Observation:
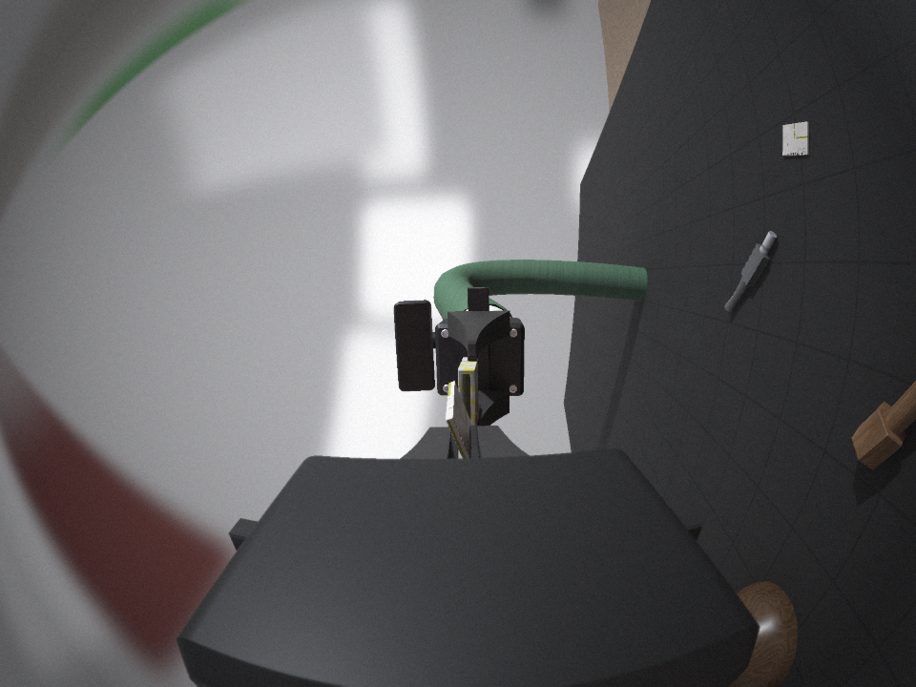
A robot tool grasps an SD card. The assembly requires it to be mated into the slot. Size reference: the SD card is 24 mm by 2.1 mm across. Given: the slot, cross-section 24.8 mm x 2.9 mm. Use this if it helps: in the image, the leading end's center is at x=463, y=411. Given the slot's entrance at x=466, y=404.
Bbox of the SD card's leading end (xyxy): [449, 380, 477, 439]
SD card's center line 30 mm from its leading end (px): x=464, y=451
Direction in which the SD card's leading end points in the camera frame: [0.01, -0.20, 0.98]
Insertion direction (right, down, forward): [0.11, -0.18, 0.98]
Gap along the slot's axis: 12 mm
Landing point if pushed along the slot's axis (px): x=466, y=400
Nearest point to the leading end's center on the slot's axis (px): x=463, y=416
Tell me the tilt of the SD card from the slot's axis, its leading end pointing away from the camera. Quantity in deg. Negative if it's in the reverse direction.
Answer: 0
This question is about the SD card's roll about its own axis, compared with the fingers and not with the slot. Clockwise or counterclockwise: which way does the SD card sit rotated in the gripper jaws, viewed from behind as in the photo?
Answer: Counterclockwise
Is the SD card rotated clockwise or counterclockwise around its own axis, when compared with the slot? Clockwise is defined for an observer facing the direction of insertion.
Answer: Counterclockwise
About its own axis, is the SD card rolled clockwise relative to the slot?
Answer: No
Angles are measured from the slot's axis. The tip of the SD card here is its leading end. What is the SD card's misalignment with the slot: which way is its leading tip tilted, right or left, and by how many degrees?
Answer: Left, 6 degrees
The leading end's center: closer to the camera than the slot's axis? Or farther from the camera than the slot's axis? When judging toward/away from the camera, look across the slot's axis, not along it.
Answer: Closer
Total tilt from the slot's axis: 6°
